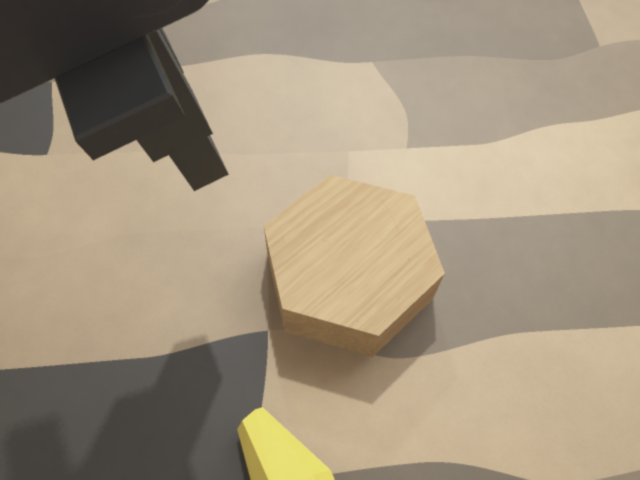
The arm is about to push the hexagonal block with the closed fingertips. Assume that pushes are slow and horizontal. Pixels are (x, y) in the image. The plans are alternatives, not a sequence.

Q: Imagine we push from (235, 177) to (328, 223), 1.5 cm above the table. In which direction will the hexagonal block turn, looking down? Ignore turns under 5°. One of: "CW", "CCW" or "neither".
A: CW

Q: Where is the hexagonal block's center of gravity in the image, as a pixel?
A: (350, 263)

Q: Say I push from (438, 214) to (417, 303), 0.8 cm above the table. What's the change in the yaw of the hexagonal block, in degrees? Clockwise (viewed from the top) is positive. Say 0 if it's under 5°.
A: 36

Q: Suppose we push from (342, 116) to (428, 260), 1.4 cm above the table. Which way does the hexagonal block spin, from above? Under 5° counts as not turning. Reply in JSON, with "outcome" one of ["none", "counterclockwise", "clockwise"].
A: {"outcome": "clockwise"}
